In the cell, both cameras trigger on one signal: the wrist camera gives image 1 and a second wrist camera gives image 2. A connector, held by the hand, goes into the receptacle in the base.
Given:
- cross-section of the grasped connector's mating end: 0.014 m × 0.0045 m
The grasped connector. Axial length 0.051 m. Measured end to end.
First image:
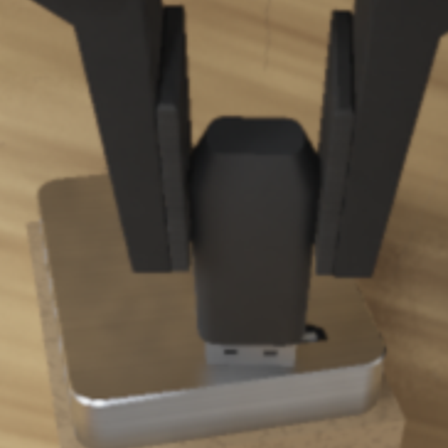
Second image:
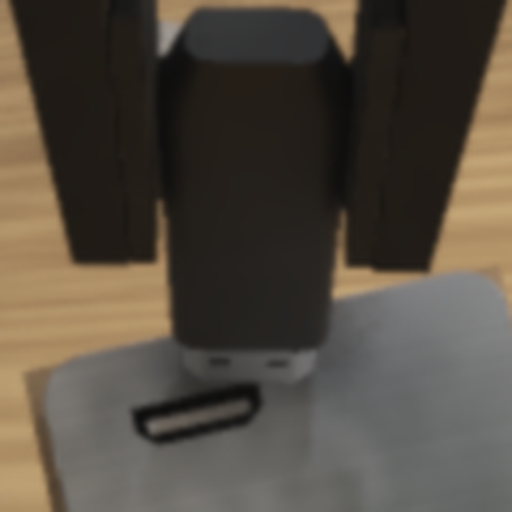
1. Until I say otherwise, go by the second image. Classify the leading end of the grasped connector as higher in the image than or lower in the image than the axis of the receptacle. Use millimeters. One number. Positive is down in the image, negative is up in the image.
-5.3
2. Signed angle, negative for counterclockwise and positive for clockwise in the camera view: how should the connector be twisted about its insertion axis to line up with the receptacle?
-14.0°
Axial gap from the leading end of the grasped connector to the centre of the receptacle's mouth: 0.8 mm
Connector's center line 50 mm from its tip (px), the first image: (255, 139)
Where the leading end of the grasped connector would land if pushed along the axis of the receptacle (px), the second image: (249, 367)
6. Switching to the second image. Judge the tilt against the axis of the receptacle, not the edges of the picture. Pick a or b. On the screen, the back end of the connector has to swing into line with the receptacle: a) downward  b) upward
a
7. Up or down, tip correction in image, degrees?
Up 16.9°
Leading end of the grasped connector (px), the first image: (250, 354)
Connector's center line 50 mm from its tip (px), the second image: (256, 39)
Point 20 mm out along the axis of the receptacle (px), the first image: (290, 237)
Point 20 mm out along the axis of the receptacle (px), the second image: (189, 370)
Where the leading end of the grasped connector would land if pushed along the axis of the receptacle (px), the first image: (250, 357)
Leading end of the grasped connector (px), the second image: (249, 365)
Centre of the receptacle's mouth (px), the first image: (283, 336)
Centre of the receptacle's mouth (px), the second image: (198, 415)
